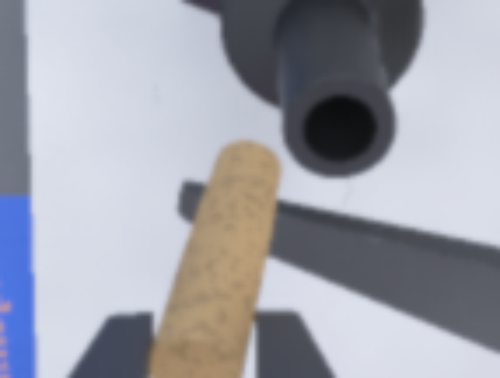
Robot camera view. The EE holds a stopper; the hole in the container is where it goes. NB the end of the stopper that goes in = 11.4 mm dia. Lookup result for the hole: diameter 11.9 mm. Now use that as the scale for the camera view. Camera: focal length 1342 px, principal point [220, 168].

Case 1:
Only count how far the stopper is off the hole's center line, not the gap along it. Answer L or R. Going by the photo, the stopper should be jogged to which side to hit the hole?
R
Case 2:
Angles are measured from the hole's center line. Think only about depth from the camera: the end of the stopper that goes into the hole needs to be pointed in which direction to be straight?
Away from the camera
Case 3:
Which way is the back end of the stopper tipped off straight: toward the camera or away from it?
The back end is tipped away from the camera.
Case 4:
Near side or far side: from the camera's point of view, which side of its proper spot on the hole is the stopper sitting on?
Near side
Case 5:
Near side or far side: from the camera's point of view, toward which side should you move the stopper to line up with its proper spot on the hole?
Far side
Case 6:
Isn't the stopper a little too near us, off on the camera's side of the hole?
Yes
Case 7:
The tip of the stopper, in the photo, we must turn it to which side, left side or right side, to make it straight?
left
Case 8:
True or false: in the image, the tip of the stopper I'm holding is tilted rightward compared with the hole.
True
